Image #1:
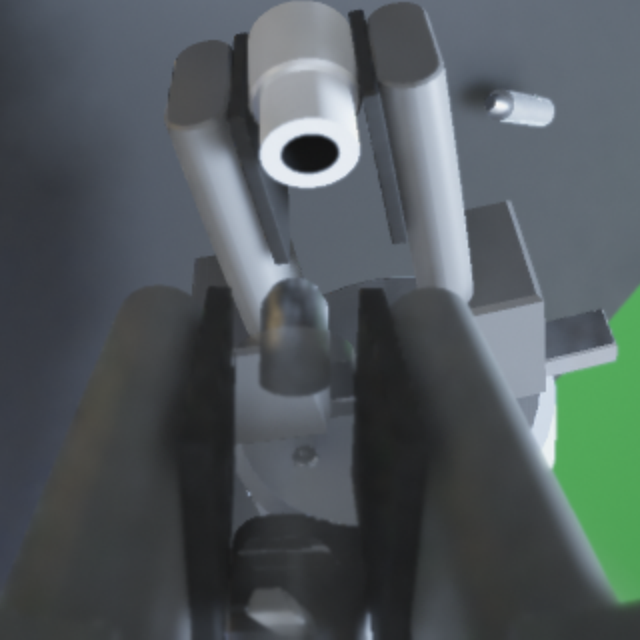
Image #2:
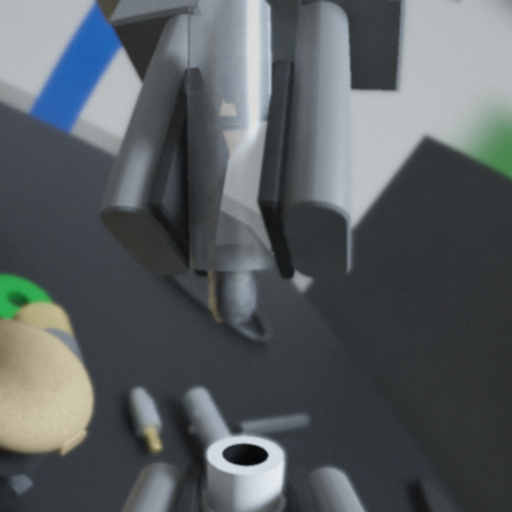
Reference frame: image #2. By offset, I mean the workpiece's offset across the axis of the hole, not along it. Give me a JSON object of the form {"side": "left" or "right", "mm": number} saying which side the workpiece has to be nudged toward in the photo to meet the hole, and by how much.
{"side": "right", "mm": 3}
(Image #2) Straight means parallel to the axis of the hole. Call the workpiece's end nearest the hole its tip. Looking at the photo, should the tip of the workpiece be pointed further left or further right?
It should be pointed further left.
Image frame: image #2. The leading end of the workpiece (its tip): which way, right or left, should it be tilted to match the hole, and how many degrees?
Left, 3°
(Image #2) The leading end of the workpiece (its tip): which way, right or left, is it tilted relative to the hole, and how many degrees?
Right, 3°
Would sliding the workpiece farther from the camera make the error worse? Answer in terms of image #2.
Yes
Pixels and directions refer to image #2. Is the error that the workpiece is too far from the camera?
Yes
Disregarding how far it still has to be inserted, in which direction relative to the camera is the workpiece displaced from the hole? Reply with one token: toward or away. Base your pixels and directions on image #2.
away
